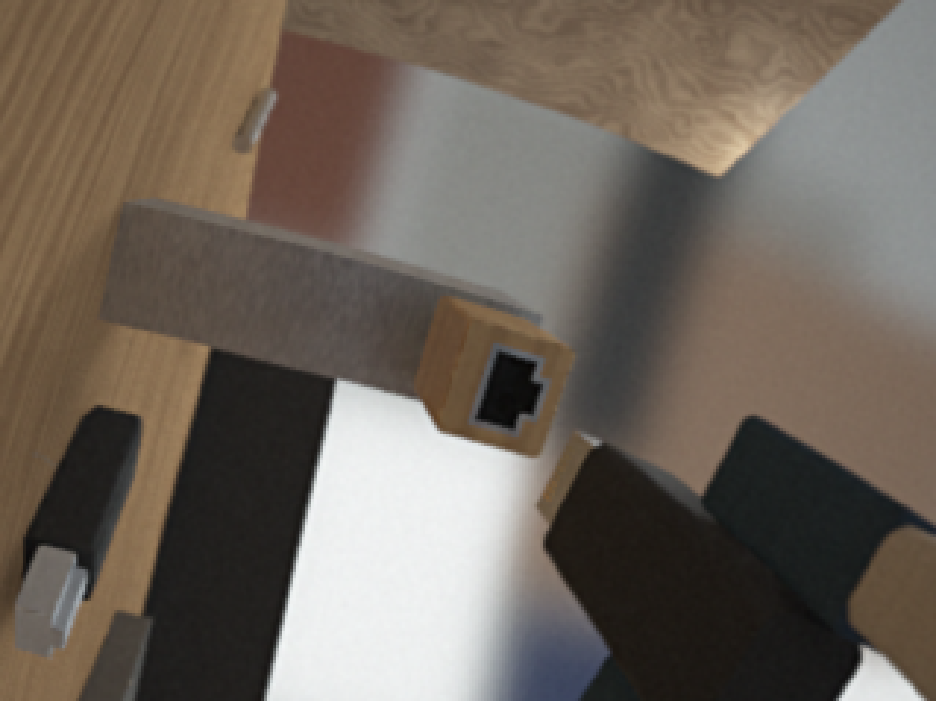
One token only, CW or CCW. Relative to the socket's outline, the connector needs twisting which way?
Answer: CCW
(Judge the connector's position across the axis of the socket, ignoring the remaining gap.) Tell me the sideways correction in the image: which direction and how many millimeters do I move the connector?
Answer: Left, 2 mm
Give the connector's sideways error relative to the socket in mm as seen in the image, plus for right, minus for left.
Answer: +2 mm
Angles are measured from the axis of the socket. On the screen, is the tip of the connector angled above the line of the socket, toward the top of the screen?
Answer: No
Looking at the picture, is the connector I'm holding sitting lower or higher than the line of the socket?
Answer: lower
